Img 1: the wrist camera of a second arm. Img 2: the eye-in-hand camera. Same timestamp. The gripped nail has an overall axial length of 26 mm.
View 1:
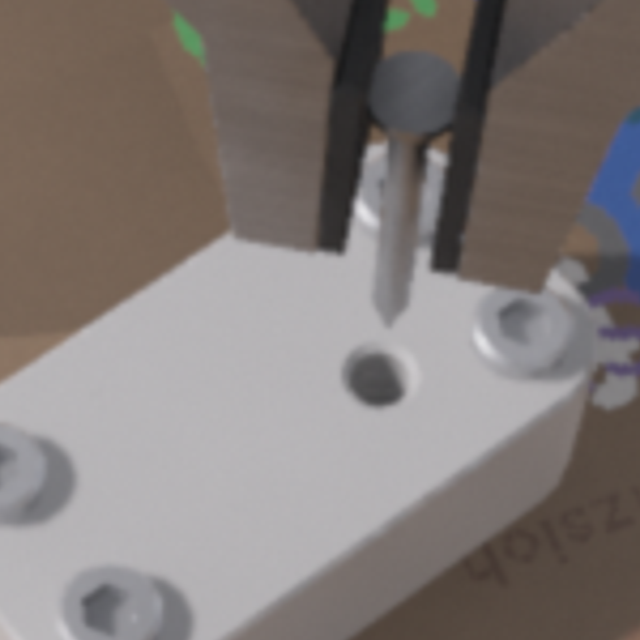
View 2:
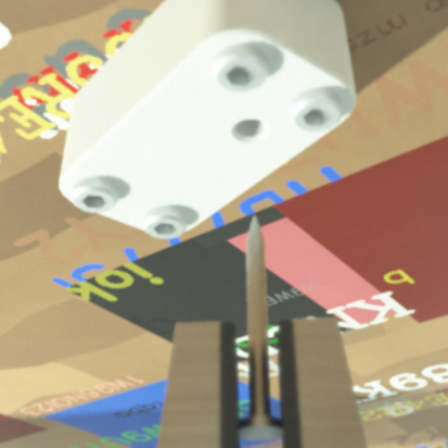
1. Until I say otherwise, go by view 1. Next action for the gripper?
Shift the gripped nail 0.3 cm away from the camera. Then slide it straight in.
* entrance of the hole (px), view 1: (380, 375)
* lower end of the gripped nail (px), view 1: (387, 325)
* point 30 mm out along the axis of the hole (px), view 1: (415, 125)
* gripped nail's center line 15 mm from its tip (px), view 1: (402, 200)
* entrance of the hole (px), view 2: (250, 131)
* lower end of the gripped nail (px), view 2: (254, 216)
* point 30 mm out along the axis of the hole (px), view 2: (258, 348)
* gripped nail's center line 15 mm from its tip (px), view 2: (257, 330)
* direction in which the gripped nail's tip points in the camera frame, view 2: [-0.01, -0.78, 0.62]
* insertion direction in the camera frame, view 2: [-0.02, -0.77, 0.64]
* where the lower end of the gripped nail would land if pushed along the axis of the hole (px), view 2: (251, 143)
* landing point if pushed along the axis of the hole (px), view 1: (375, 411)

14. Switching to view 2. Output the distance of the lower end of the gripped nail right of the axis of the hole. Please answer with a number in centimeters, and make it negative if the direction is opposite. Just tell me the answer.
0.0
